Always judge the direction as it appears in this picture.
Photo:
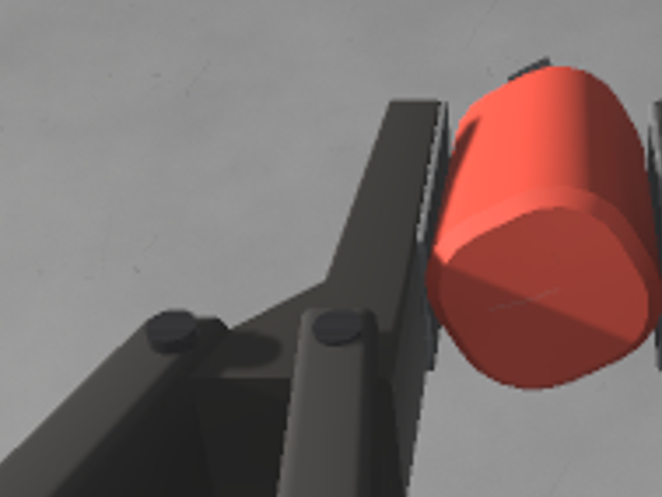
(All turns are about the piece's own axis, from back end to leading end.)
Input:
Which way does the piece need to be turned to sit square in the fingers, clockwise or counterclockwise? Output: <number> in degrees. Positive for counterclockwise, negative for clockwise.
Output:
-29
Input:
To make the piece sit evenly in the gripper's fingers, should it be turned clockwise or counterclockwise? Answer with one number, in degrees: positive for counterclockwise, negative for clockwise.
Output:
-29
